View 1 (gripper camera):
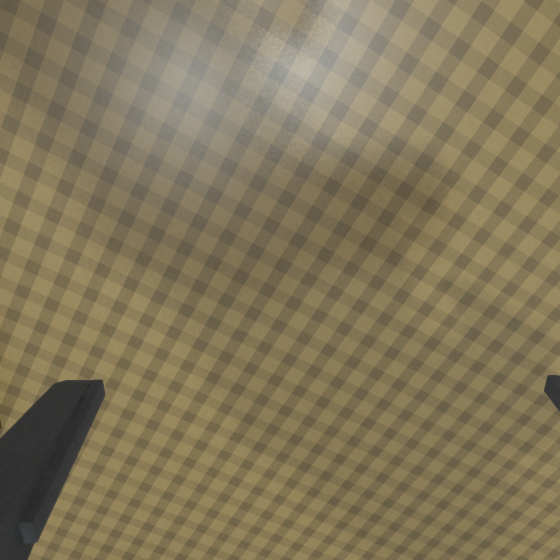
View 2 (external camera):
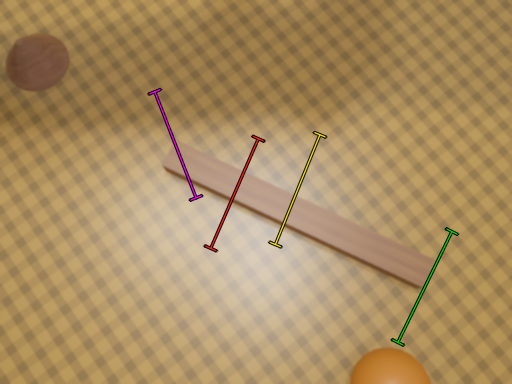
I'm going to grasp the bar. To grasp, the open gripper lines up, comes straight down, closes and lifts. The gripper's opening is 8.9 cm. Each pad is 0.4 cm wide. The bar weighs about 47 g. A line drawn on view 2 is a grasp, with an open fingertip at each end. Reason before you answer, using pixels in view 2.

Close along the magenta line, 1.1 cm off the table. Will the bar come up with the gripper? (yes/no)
Open fingertips: (154, 91) and (196, 197)
Way in: clear.
The fingers overlap it by 0.7 cm from their tips.
They only catch its edge, so the first finger pushes it aside.
Answer: no
